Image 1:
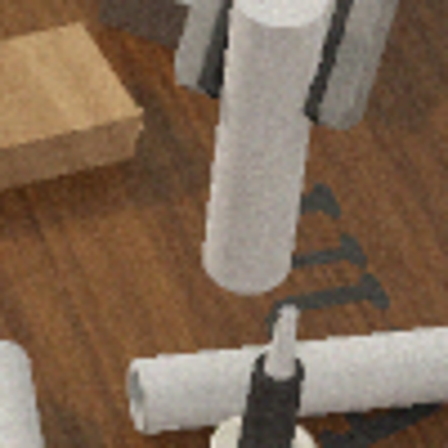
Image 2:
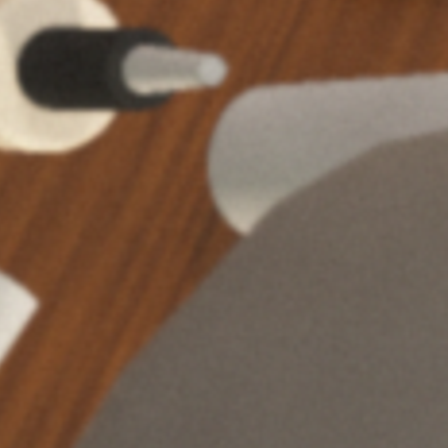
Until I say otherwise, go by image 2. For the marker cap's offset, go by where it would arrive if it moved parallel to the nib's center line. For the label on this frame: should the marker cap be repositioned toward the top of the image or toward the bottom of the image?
Top
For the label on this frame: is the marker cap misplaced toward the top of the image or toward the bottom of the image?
Bottom
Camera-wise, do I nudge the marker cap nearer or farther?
nearer
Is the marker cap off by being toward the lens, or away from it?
Away from the lens, 2.4 mm.
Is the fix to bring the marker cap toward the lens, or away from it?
Toward the lens, 2.4 mm.
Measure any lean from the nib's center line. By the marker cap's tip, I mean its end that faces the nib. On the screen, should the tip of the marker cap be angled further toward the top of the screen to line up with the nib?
Yes
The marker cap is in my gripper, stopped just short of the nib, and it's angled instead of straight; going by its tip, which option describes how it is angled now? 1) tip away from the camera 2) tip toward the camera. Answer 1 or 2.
2
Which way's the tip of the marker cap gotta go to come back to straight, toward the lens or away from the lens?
Away
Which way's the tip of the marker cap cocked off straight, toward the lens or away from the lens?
Toward
